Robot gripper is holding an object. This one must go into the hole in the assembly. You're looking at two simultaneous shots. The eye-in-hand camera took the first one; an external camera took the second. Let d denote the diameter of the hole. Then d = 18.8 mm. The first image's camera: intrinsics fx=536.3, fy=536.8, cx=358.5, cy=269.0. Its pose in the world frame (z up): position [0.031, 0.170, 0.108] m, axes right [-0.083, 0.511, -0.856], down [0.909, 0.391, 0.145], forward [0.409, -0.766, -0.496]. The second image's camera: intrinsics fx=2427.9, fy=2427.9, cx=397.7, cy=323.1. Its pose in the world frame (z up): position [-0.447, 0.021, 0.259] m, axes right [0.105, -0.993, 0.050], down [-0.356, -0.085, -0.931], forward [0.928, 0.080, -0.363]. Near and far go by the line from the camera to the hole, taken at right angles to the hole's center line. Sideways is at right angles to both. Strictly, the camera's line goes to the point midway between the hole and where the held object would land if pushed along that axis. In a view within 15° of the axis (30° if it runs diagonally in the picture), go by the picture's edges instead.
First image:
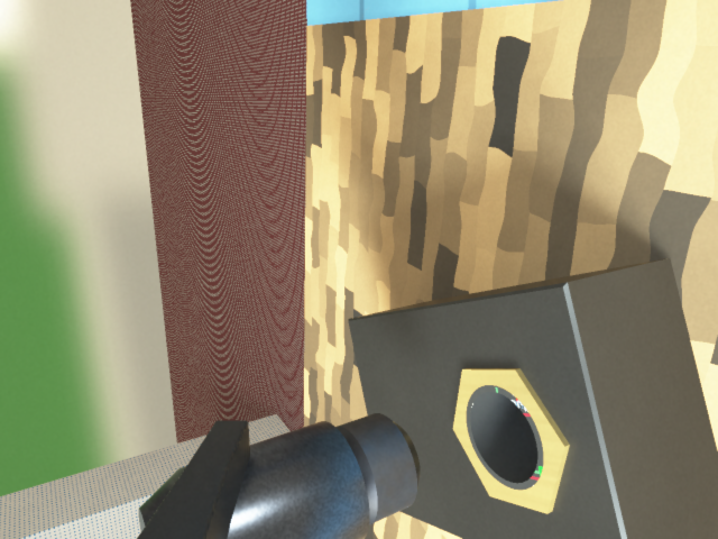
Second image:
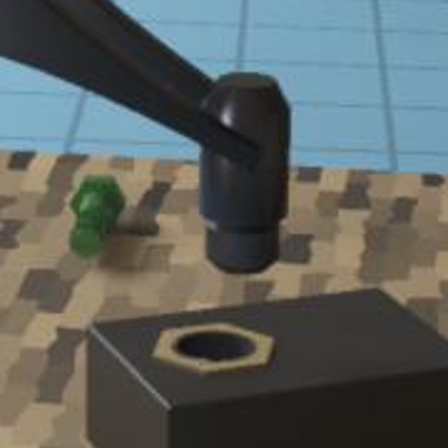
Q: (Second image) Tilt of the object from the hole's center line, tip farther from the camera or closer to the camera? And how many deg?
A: 1° closer
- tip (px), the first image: (400, 455)
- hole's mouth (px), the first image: (501, 436)
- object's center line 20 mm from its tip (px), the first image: (308, 491)
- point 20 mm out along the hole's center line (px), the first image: (424, 468)
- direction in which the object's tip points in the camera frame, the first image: [0.86, -0.16, 0.49]
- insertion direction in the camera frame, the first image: [0.86, -0.15, 0.50]
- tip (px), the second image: (241, 266)
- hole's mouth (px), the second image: (213, 346)
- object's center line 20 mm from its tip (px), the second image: (244, 188)
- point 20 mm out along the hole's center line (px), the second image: (215, 270)
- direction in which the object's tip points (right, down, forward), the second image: [-0.05, 0.93, 0.35]
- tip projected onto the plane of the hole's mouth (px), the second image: (239, 346)
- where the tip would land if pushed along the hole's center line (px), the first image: (479, 424)
